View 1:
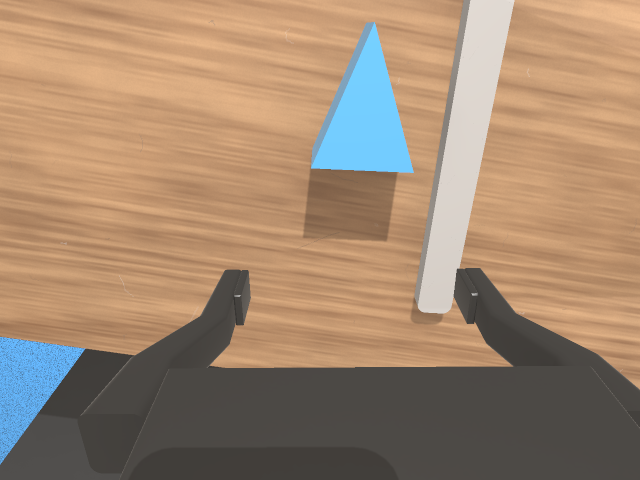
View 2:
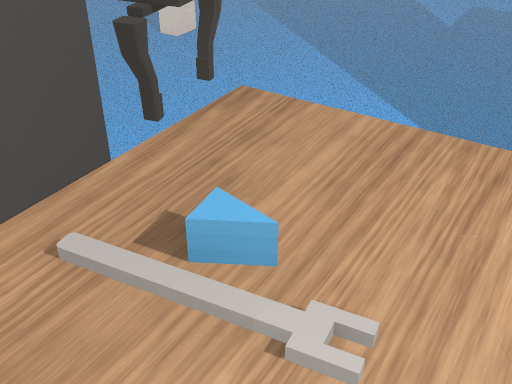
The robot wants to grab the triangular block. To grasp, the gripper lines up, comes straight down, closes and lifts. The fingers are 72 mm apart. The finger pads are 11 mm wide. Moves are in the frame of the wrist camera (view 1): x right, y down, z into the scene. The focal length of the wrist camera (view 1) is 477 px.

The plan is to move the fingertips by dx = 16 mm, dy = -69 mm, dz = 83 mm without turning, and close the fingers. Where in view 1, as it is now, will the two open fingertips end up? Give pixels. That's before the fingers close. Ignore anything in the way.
(302, 137) and (439, 136)

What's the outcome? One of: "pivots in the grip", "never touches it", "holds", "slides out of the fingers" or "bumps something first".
holds

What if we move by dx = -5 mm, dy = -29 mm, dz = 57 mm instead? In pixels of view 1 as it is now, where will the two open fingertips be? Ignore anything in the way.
(257, 210) and (410, 209)

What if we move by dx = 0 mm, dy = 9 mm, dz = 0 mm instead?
(249, 308) and (454, 306)
